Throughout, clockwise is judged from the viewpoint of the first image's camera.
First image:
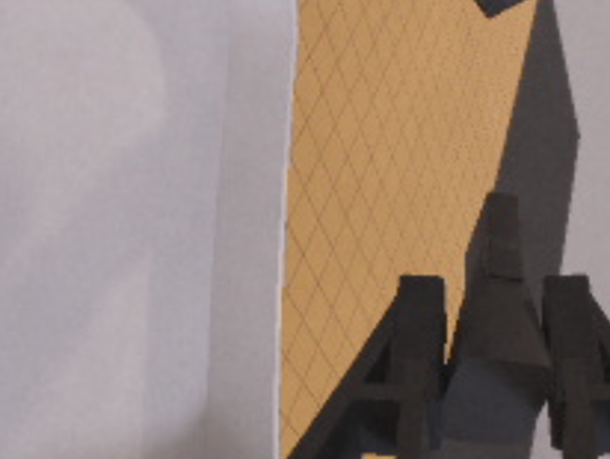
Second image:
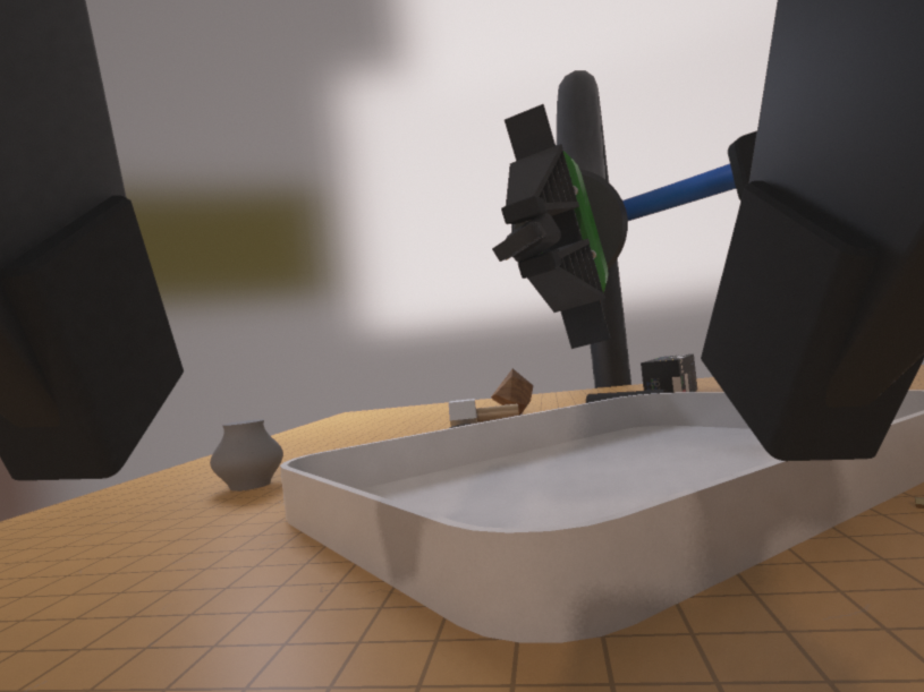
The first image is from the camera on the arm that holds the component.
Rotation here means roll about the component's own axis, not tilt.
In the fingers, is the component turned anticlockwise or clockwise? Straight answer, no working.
clockwise
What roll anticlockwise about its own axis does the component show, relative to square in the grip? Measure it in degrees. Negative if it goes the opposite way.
-15
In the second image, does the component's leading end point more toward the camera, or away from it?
toward
